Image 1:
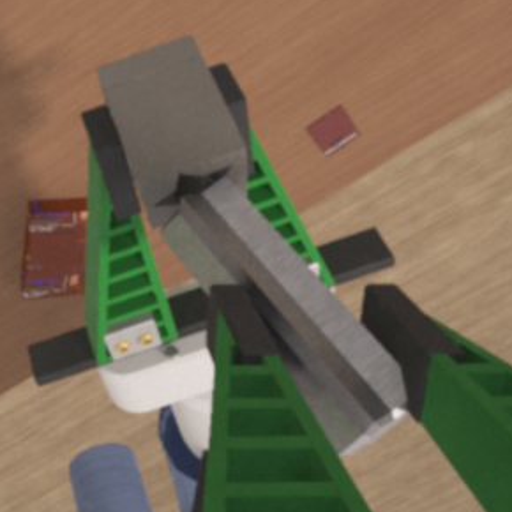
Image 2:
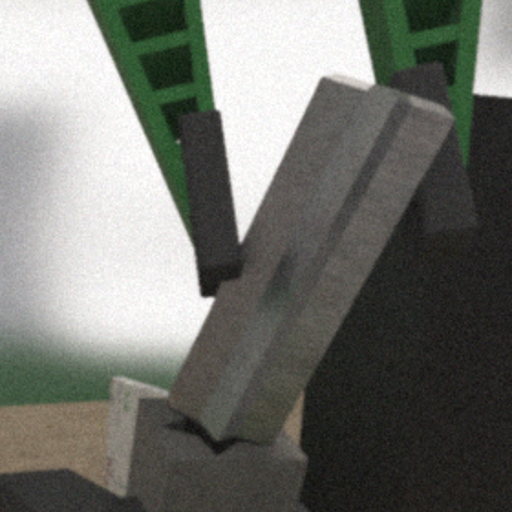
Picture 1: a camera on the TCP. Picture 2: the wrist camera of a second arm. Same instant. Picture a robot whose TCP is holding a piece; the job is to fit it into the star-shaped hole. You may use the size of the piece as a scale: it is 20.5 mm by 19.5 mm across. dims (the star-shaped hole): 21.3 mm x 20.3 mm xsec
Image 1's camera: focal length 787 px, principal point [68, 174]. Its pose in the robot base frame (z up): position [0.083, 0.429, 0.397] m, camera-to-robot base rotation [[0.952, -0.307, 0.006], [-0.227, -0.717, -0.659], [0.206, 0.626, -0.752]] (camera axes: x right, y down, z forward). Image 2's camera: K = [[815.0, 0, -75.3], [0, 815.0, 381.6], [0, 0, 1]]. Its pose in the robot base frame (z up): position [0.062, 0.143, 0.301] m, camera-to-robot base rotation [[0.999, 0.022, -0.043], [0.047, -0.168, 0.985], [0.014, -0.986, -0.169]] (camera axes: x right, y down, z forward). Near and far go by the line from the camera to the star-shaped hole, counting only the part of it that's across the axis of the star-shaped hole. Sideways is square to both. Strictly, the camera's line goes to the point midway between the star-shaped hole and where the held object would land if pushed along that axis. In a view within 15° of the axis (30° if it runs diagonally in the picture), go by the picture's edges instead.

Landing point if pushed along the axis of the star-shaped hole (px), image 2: [212, 432]
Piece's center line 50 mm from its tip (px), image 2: [347, 164]
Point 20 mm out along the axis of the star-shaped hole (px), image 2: [235, 330]
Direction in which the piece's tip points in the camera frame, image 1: [-0.52, -0.68, 0.52]
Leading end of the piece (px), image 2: [214, 423]
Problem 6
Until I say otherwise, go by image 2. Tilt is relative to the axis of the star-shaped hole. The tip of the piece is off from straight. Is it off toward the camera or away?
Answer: toward
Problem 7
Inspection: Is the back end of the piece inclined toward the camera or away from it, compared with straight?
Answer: The back end is inclined 7° away from the camera.
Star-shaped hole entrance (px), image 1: [196, 191]
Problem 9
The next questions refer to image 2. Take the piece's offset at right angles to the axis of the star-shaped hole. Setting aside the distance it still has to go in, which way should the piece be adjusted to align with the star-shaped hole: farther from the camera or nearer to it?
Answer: Farther
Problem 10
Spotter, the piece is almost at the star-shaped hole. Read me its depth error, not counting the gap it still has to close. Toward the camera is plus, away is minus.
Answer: +2.8 mm
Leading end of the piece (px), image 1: [193, 205]
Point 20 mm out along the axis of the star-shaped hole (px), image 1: [228, 265]
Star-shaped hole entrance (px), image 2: [217, 426]
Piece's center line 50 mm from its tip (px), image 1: [341, 378]
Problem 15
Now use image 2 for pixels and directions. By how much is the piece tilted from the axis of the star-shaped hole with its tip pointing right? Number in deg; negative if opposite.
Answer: -15
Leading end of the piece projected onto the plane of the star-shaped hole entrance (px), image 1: [190, 198]
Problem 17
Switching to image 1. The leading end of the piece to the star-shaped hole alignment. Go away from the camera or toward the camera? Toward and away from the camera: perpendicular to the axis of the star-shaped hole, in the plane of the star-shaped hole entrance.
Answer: Toward
